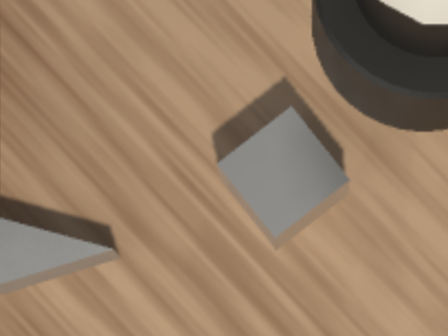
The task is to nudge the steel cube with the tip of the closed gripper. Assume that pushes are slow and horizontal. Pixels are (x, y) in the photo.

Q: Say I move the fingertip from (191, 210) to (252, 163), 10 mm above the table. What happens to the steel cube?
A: It slides, and turns clockwise by about 20° (seen from above).
